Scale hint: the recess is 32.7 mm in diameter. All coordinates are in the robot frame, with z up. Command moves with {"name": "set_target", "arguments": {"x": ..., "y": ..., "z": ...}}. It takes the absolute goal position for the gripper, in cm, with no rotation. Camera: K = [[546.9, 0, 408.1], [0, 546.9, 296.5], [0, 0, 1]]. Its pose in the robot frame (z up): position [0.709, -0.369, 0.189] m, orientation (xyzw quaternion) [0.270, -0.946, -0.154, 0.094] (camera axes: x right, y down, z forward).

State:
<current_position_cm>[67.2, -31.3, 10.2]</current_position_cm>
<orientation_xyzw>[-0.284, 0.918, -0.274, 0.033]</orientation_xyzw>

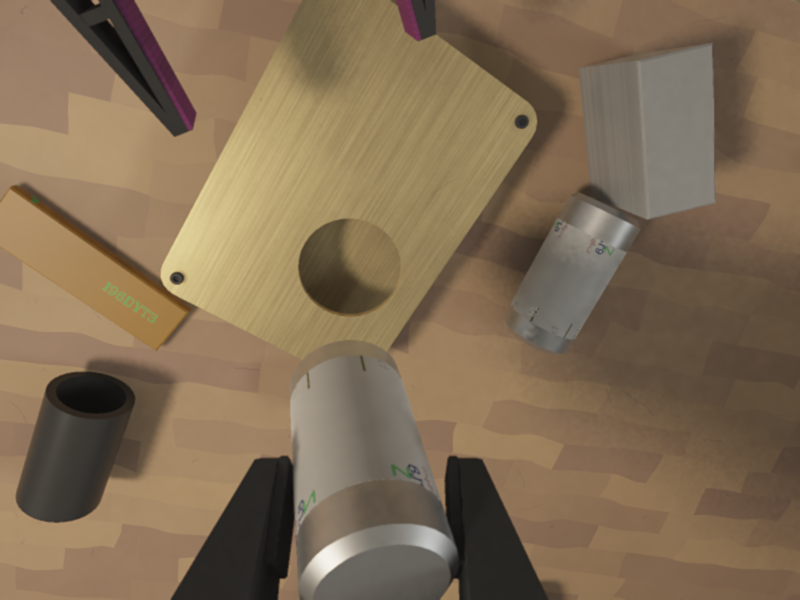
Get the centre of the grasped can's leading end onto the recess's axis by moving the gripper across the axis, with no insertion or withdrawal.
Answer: {"name": "set_target", "arguments": {"x": 67.7, "y": -32.3, "z": 10.2}}
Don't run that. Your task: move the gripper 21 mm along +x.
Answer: {"name": "set_target", "arguments": {"x": 69.3, "y": -31.3, "z": 10.2}}
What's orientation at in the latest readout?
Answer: [-0.284, 0.918, -0.274, 0.033]
